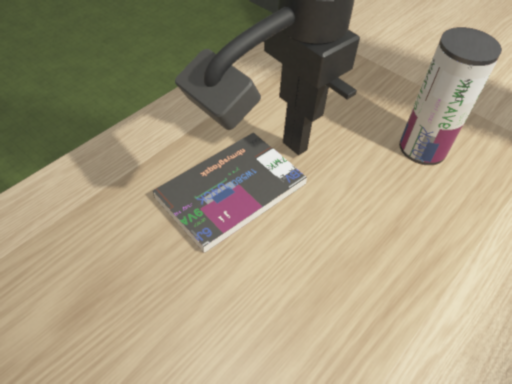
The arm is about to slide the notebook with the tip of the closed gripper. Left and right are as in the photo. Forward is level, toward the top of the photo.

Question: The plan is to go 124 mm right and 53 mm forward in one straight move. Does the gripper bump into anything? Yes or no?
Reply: Yes
